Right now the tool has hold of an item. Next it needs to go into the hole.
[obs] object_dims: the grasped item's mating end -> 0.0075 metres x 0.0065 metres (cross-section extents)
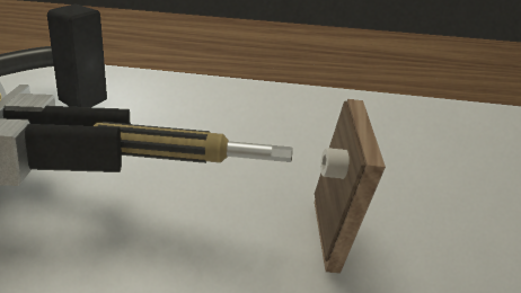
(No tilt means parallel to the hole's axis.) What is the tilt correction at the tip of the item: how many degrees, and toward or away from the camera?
11° away from the camera

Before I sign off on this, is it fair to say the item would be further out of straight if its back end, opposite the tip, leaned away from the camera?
Yes

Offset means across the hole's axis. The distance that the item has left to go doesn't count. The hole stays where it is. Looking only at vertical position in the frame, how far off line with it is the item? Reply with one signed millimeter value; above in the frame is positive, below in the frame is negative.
+2 mm

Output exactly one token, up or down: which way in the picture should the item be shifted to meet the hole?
down
